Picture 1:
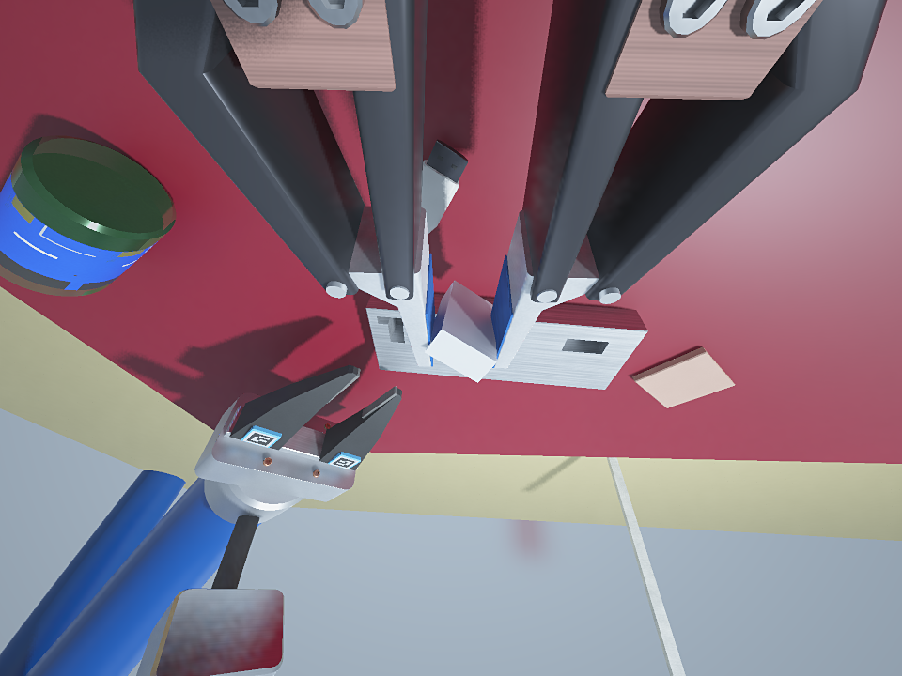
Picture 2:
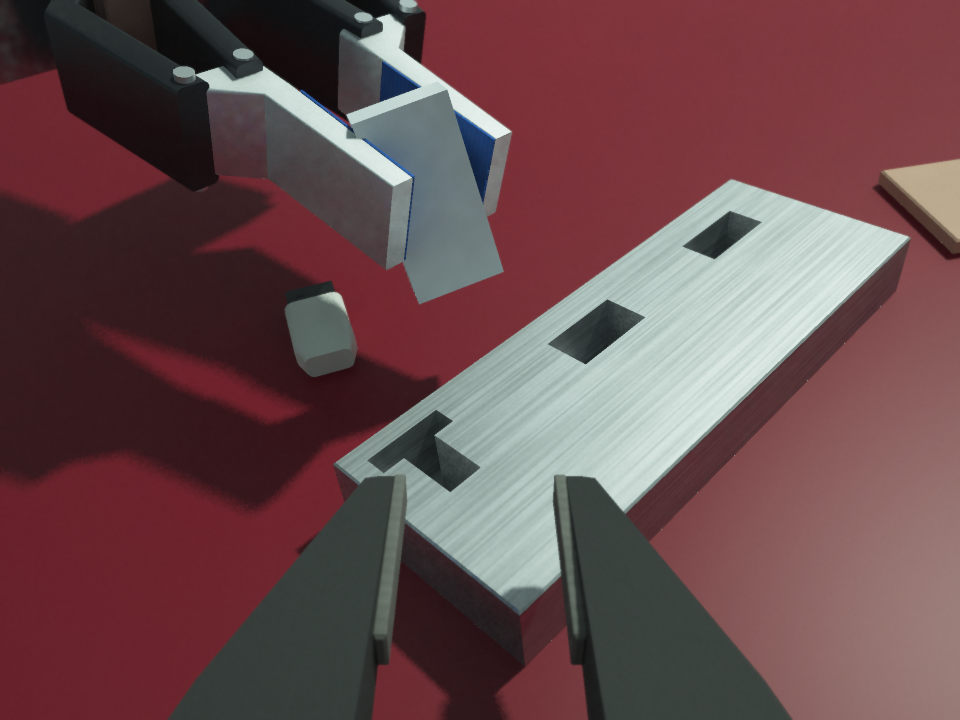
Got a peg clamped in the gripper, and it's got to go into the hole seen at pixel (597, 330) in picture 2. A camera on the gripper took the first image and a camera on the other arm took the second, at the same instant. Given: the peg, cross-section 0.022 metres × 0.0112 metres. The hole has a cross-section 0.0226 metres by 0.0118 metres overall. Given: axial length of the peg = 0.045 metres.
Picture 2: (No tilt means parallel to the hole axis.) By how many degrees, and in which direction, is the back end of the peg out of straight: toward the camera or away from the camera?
9°, away from the camera
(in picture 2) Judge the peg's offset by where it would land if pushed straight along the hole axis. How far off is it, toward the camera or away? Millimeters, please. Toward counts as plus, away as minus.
-12.6 mm
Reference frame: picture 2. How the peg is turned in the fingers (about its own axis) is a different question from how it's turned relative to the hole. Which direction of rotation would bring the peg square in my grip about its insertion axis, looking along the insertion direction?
Counterclockwise
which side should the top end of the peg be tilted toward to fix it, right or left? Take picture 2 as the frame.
right
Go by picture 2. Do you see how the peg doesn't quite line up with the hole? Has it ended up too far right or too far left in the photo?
It's ended up too far left.
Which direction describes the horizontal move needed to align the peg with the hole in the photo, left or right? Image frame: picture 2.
Right
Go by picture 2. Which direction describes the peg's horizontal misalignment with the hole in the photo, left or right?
Left
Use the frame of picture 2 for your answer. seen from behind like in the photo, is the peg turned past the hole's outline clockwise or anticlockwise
clockwise
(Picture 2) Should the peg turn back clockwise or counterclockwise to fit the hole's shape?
counterclockwise
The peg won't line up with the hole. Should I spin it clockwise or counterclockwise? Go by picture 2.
Spin it 29° counterclockwise.
